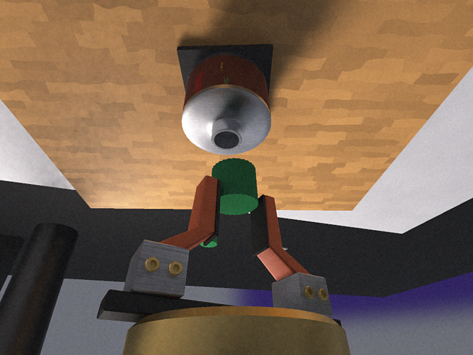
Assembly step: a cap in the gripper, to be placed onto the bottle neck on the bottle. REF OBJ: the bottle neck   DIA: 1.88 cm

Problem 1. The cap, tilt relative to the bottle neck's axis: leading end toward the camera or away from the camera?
Toward
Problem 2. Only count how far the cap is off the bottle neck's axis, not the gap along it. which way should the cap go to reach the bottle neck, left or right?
left
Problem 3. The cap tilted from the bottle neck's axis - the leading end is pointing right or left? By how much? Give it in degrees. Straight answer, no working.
1.1° left
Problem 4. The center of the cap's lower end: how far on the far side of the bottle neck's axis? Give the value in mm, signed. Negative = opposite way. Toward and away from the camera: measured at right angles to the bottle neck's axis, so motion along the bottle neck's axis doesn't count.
2
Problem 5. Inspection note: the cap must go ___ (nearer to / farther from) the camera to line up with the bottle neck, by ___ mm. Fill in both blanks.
Nearer to, 2 mm
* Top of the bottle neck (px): (226, 140)
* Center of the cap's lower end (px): (233, 171)
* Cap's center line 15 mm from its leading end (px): (234, 194)
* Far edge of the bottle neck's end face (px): (226, 150)
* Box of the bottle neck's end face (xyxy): [211, 129, 241, 150]
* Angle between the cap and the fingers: 6.0°
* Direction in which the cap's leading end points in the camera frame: [-0.03, -0.84, 0.54]
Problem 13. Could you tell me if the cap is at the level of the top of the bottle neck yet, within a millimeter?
No
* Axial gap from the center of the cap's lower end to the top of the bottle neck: 22 mm
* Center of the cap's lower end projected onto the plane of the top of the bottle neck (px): (233, 142)
